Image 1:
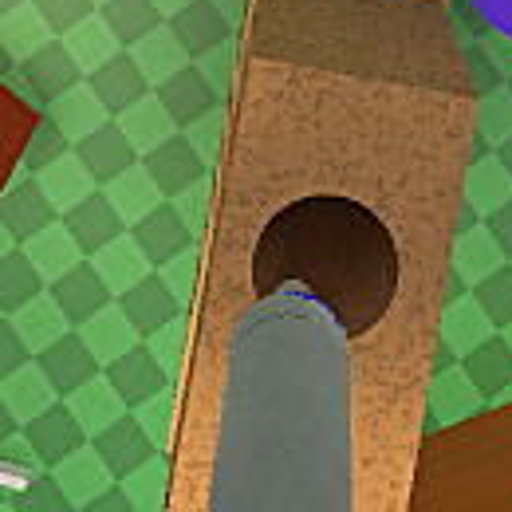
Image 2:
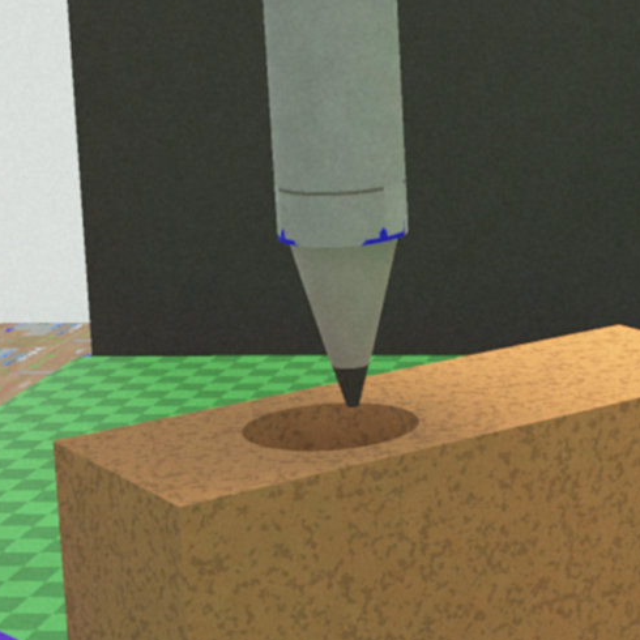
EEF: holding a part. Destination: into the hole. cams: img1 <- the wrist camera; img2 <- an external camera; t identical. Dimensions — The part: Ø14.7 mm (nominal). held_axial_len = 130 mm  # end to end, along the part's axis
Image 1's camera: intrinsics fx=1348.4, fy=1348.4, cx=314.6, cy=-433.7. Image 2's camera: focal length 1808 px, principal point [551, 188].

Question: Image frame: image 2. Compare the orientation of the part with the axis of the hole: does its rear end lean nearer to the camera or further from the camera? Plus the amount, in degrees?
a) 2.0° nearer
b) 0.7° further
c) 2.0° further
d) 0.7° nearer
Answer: a
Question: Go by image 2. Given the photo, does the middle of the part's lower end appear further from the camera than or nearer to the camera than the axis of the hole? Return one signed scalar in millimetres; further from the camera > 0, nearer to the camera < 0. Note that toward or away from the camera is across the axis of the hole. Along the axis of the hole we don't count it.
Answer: -3.4
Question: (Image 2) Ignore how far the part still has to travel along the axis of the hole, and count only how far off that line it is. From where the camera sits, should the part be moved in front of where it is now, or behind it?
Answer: behind
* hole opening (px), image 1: [325, 269]
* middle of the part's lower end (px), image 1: [294, 279]
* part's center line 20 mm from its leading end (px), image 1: [290, 351]
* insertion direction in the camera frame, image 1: [-0.01, 0.05, 1.00]
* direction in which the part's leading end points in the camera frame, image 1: [0.01, 0.07, 1.00]
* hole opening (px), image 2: [330, 425]
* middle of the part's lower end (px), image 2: [352, 405]
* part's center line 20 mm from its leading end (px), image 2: [343, 237]
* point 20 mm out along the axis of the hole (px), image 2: [322, 259]
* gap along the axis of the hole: 3.1 mm
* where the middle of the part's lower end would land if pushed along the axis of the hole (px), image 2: [354, 431]
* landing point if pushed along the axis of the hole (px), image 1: [294, 268]
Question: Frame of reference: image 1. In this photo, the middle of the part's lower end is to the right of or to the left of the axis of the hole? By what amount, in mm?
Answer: left, 4.3 mm
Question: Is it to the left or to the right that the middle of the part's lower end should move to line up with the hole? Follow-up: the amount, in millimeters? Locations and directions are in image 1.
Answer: right, 4.3 mm
